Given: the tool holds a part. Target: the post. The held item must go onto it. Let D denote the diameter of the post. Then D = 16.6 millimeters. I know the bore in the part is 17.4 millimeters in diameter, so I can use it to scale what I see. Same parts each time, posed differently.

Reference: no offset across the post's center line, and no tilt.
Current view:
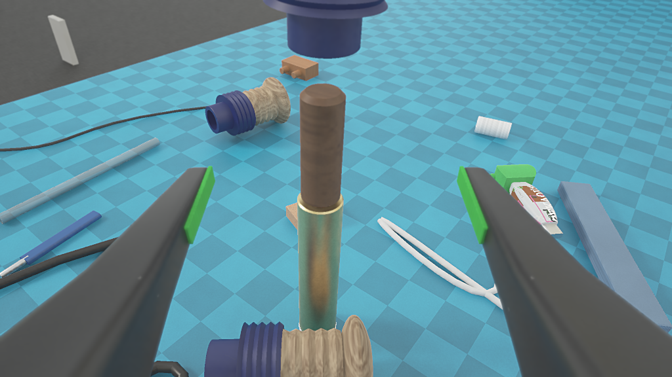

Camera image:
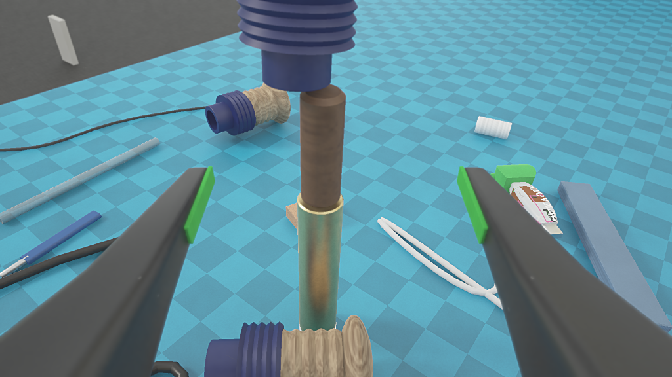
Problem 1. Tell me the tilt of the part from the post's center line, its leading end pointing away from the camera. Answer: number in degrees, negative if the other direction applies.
-5

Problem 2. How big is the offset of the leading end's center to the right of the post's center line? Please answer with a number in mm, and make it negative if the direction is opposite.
-9

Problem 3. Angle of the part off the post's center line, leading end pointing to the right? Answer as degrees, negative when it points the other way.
-1

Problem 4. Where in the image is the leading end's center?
[296, 80]

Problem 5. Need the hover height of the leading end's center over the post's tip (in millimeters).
3 mm
